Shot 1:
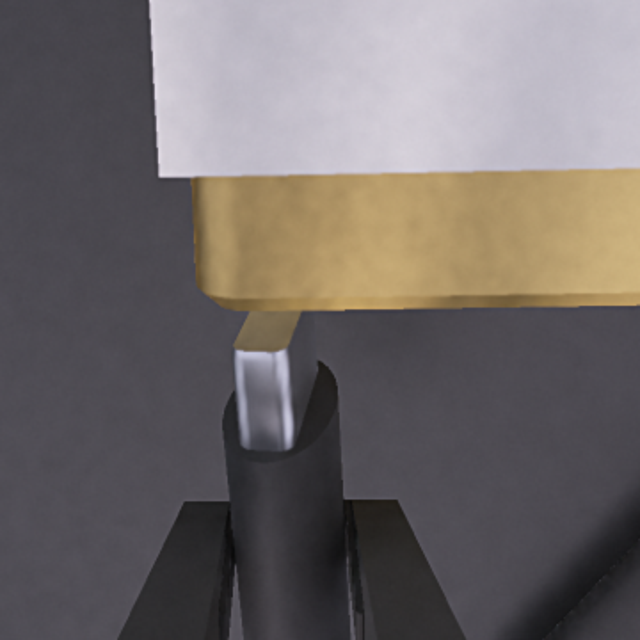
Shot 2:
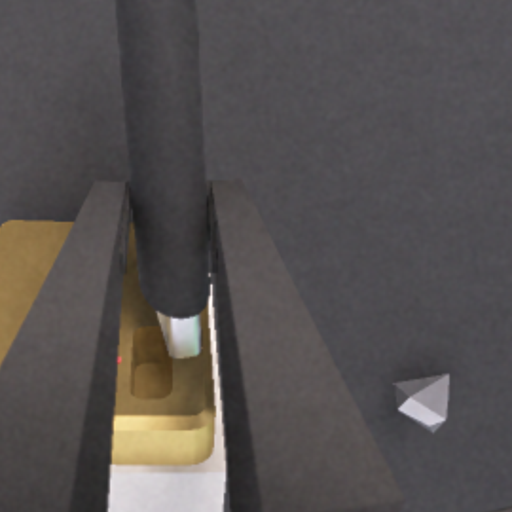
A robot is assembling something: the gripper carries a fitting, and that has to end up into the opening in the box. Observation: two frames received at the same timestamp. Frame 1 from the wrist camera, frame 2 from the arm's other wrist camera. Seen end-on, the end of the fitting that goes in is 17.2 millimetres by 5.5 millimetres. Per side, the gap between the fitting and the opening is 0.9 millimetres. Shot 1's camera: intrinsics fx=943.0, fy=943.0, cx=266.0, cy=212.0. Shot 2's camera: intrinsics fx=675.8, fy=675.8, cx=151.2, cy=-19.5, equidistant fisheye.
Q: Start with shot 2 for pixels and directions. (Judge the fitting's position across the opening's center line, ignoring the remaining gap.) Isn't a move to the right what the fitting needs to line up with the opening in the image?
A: No
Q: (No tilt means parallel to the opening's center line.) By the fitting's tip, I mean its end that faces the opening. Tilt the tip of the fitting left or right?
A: Left
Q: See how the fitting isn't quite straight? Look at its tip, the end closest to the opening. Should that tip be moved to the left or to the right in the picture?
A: Left
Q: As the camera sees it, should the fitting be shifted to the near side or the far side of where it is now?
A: the near side
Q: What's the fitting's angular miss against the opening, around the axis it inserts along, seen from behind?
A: 11 degrees counterclockwise
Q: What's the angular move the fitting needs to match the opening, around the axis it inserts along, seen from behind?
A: 11 degrees clockwise
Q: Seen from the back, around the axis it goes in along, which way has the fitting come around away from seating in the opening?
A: Counterclockwise
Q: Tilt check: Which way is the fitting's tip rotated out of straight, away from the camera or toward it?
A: The tip is rotated 4° toward the camera.
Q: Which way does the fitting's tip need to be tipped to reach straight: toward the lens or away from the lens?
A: Away from the lens, by 4°.
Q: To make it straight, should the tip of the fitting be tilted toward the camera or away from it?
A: The tip should be tilted 4° away from the camera.
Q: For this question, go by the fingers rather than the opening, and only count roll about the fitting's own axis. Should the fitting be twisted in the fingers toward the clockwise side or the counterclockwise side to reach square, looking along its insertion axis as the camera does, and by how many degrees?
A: the clockwise side, 11 degrees
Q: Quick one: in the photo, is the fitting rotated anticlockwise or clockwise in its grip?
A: It's rotated anticlockwise in its grip.
